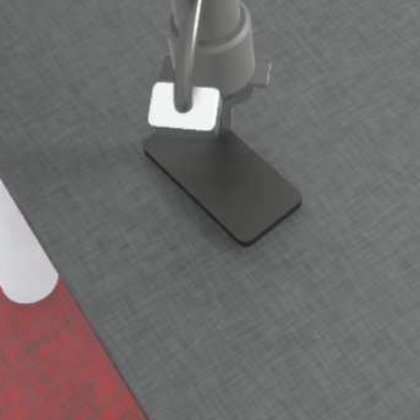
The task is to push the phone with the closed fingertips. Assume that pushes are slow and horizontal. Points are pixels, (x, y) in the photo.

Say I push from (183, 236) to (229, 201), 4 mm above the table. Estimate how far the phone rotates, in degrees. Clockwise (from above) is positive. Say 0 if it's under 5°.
-17
